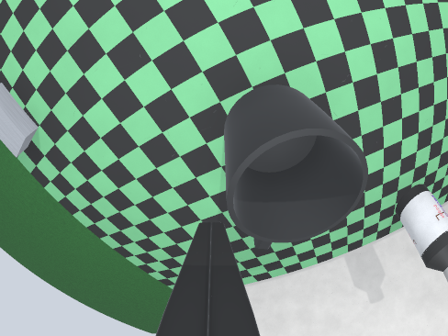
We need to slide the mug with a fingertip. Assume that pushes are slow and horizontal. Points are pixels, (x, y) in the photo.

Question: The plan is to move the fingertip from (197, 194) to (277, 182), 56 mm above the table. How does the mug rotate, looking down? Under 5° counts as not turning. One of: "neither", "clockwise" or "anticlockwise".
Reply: neither
